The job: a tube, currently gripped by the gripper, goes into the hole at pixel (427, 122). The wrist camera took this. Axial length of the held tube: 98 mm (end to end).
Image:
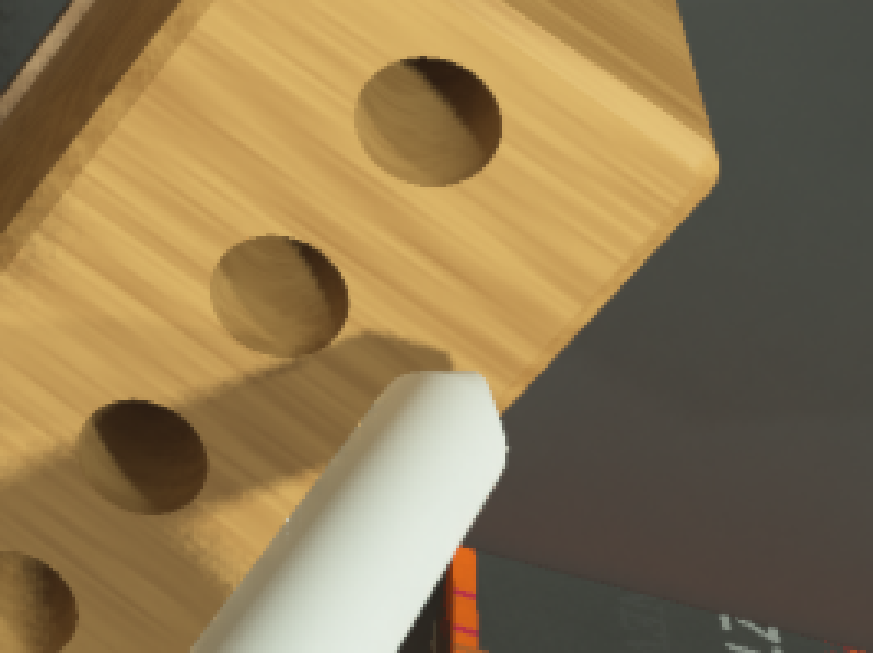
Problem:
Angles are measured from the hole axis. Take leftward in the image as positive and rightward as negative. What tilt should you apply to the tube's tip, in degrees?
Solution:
16.3°

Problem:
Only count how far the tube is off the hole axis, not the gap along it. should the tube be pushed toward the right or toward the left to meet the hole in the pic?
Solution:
toward the left

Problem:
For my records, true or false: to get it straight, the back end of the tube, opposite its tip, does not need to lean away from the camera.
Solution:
False

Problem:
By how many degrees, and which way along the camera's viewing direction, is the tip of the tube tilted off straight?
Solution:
6.5° away from the camera

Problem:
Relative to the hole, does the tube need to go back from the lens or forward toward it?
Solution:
Forward toward the lens, 16.3 mm.
